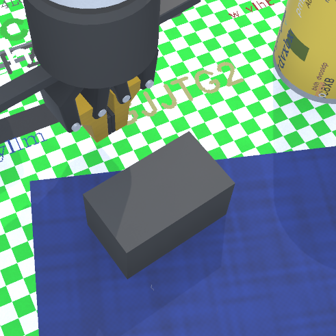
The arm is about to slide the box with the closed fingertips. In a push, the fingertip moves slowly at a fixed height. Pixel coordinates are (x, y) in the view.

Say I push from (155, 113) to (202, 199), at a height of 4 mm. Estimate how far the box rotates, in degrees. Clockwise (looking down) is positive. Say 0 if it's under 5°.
34
